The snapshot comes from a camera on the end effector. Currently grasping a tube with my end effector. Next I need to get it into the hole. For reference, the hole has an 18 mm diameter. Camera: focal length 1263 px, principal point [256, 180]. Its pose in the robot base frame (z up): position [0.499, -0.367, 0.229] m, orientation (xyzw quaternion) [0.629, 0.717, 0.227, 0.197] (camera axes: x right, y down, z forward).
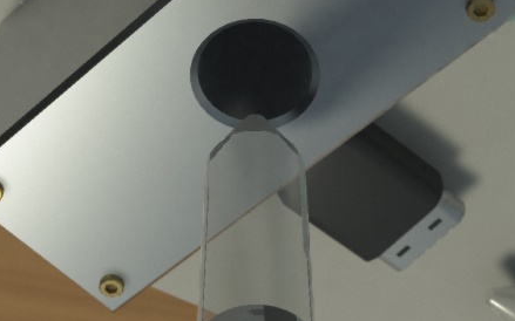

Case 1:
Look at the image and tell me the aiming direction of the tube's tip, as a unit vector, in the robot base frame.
[0.00, 0.00, -1.00]
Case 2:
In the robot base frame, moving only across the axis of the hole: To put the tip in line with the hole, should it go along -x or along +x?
-x
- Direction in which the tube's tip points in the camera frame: [0.00, -0.57, 0.82]
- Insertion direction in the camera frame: [0.00, -0.57, 0.82]
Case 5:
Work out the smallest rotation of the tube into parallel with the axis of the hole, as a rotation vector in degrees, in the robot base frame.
[0, 0, 0]
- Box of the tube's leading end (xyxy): [243, 114, 266, 133]
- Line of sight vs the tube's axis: 32°
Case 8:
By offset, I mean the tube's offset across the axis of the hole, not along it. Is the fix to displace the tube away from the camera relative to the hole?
No
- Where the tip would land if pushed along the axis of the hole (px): [254, 120]
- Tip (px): [254, 124]
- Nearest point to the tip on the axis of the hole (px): [255, 79]
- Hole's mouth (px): [254, 76]
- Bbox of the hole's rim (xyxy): [197, 25, 312, 124]
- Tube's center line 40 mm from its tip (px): [255, 285]
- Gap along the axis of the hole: 1.0 mm
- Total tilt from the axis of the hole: 0°
